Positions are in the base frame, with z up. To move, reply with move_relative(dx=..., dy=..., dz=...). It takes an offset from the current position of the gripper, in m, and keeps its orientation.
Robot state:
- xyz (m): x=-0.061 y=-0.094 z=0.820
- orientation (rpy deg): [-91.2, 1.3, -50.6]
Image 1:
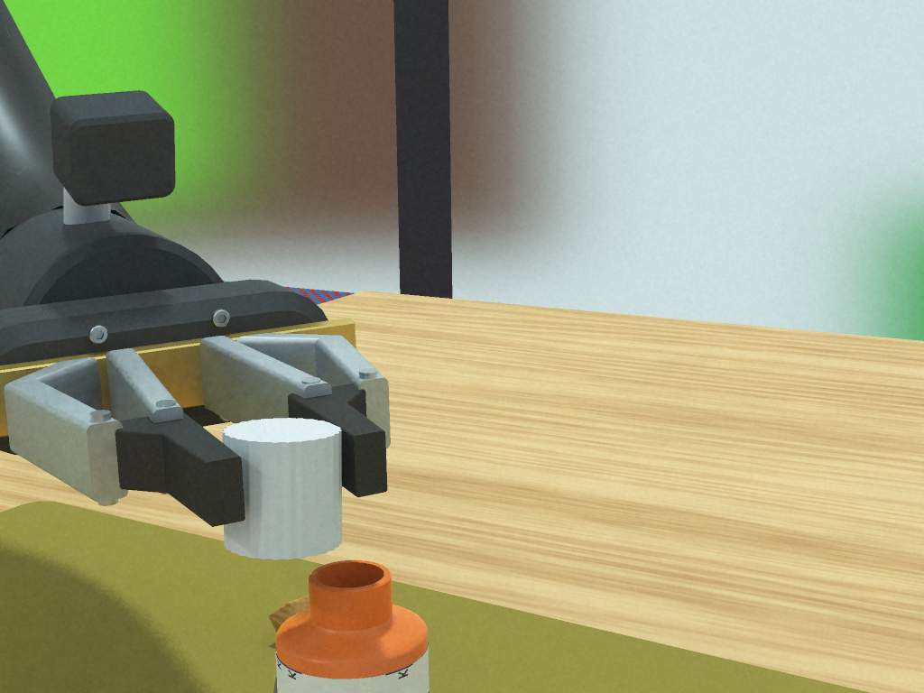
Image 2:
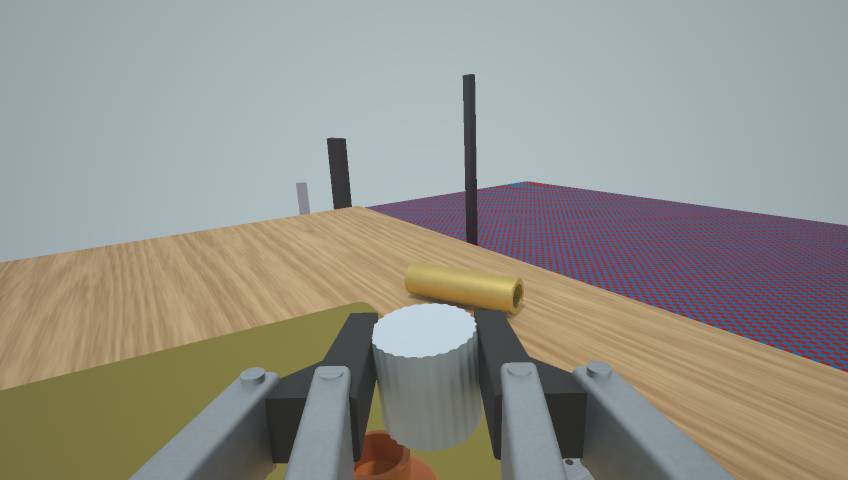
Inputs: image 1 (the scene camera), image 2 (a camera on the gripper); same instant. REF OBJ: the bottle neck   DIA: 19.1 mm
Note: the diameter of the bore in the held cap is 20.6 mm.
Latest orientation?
[-91.2, 1.3, -50.6]
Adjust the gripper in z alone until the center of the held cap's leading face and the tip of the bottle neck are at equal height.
move_relative(dx=0.000, dy=0.000, dz=-0.011)
